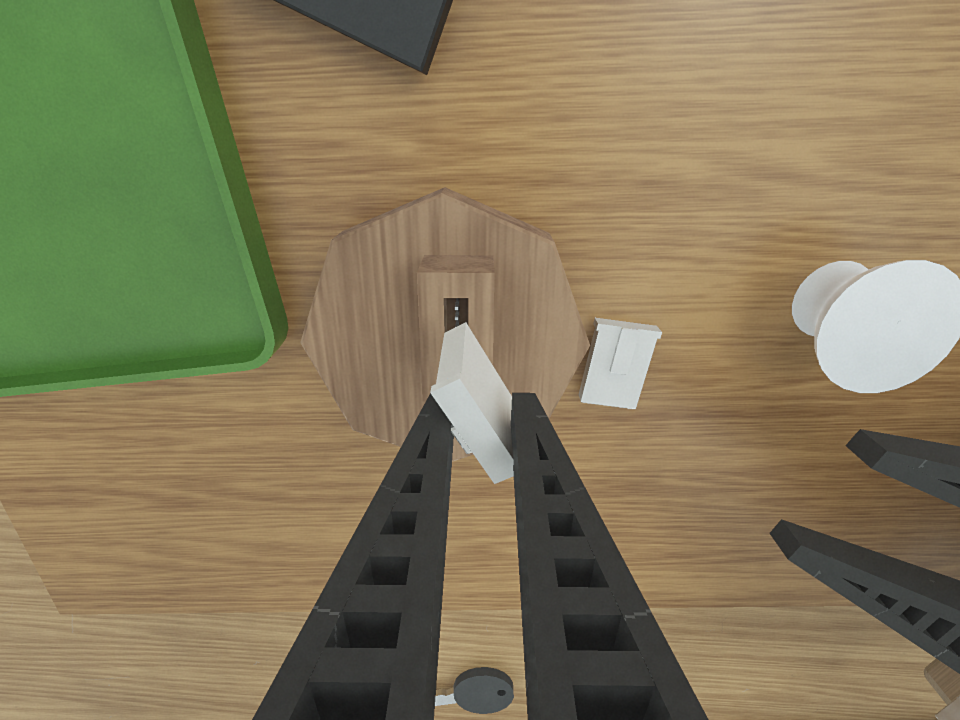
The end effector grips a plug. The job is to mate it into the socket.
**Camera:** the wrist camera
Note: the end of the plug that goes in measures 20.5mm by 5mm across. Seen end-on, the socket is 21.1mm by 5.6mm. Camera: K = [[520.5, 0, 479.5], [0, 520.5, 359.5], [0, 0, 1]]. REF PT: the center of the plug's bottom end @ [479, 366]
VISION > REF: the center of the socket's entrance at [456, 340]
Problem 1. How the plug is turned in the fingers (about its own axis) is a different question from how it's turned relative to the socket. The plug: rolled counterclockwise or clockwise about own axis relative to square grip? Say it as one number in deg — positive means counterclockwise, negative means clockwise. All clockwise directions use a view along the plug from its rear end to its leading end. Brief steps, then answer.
Across its leading end, its midline runs from [469, 371] to [490, 361]
Square in the fingers, that would run from [467, 365] to [491, 366]
So it's rolled about 29° counterclockwise
Final answer: 29
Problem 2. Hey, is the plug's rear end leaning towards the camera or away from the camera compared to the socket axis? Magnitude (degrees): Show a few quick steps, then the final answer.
If it were straight, the plug would be seen about 26° from end-on
It's seen about 29° from end-on
Its rear end leans 29 - 26 = 3° away from the camera, so its leading end points towards the camera
Final answer: Away, 3 degrees
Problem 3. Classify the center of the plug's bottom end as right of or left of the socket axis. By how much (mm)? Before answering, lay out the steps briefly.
Leading end at [479, 366], socket at [456, 340]
Gap along the axis ≈ 14.5 mm
Pushed straight in, it lands at [480, 339]
Its miss has a component of 23.6 px right
Scale that way ≈ 4.25 px/mm
Offset = 23.6 / 4.25 = 5.6 mm
Final answer: Right, 5.6 mm
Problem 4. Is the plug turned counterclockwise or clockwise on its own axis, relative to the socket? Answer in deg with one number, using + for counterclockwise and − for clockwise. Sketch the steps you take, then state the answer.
Across its leading end, its midline runs from [469, 371] to [490, 361]
Matched to the socket, that would run from [467, 365] to [491, 366]
So it's rolled about 29° counterclockwise
Final answer: 29
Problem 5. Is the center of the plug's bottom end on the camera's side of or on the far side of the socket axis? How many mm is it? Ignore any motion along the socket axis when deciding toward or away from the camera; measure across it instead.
Camera's side, 0.9 mm
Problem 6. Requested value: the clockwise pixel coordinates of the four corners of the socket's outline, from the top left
[443, 297], [468, 298], [468, 380], [445, 380]
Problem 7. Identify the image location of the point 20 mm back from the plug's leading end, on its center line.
[478, 421]
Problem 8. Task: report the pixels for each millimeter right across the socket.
4.3
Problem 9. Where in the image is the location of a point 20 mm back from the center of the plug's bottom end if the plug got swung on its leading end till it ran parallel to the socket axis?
[479, 415]
